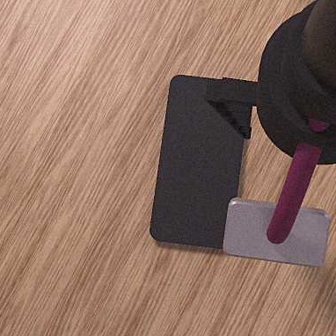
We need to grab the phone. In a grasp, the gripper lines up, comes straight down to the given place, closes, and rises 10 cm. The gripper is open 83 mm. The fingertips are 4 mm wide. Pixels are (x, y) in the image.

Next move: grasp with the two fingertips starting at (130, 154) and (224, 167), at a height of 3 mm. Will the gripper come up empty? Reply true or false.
true
